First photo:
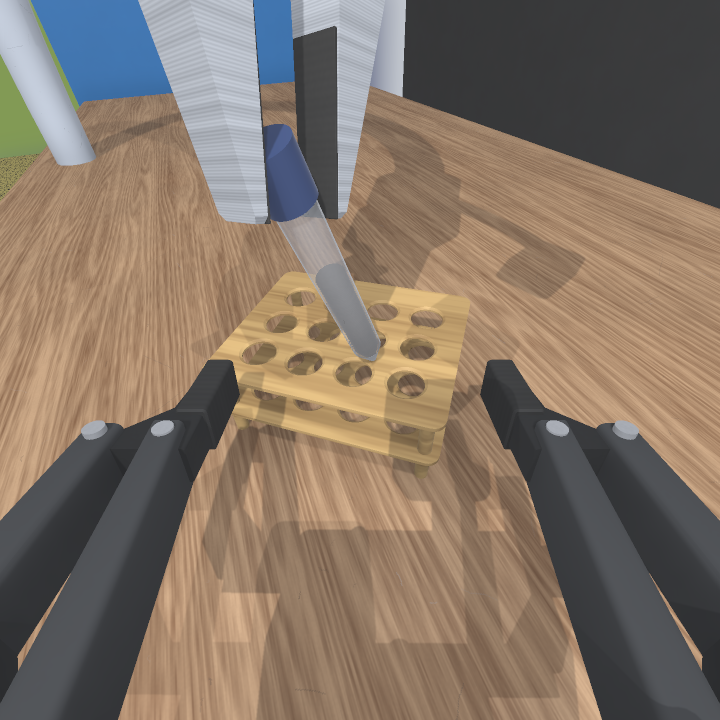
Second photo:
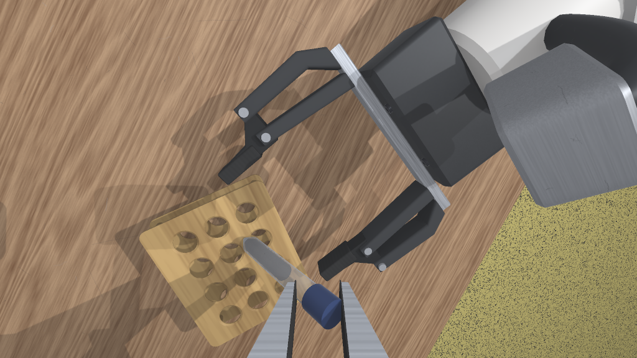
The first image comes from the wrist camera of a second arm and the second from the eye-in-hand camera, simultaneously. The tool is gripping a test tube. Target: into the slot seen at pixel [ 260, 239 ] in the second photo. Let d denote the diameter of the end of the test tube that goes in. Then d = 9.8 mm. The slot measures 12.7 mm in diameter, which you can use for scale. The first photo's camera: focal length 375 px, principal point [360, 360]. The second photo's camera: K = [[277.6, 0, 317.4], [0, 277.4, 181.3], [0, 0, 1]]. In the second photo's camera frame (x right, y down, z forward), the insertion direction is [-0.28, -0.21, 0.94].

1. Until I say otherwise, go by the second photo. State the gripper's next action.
Swing the test tube's rear end 21 degrees left and 3 degrees toward the camera, pivoting on its tip. Shift the test tube 9 mm right and 2 mm away from the camera. Then guide it straight in.
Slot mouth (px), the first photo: [353, 371]
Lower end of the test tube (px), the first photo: [372, 358]
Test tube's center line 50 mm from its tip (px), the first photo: [321, 259]
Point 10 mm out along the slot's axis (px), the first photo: [352, 349]
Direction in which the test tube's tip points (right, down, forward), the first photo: [0.28, 0.48, 0.83]
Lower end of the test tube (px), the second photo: [245, 239]
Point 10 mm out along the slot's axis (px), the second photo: [261, 246]
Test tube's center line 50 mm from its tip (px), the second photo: [290, 278]
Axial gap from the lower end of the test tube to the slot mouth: 1 mm
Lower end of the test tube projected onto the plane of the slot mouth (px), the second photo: [245, 239]
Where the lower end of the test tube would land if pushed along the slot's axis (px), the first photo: [372, 359]
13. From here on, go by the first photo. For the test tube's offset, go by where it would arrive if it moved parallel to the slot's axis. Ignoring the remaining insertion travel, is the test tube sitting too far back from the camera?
Yes.
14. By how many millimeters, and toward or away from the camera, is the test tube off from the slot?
6 mm away from the camera.
